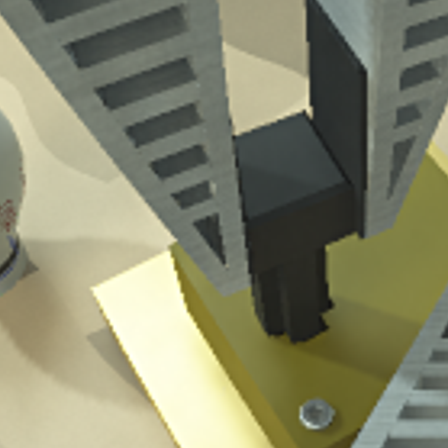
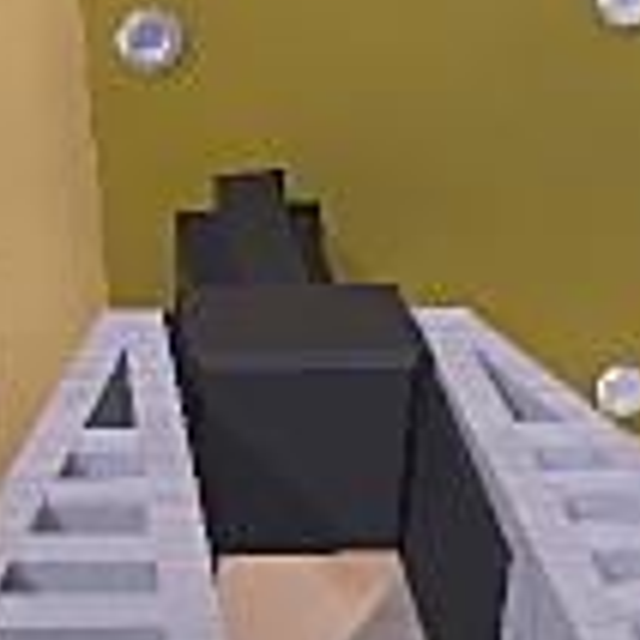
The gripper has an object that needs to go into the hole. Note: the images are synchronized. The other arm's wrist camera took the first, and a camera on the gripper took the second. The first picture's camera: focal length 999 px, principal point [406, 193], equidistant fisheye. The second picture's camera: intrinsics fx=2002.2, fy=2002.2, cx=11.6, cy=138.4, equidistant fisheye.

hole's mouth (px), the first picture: [298, 310]
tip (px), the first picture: [292, 313]
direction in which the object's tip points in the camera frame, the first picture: [-0.04, 0.61, 0.79]
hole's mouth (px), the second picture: [254, 235]
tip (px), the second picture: [241, 237]
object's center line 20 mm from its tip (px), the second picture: [267, 335]
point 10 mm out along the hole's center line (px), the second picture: [268, 281]
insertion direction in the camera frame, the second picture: [0.00, -0.34, 0.94]
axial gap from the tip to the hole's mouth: 0 mm
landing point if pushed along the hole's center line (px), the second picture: [241, 236]
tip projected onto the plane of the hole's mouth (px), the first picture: [292, 313]
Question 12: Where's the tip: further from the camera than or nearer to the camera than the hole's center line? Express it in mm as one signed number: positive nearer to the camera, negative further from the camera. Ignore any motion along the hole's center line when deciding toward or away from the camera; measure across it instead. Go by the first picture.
1
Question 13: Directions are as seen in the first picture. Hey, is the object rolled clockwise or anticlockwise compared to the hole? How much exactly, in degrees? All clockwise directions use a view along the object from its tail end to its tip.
clockwise, 6°
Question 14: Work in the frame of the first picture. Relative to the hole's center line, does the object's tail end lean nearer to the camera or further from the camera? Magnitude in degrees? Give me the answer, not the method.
0°
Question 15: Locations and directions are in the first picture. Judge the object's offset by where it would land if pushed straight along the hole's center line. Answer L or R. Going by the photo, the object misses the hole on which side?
L
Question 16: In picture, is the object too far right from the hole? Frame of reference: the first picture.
No
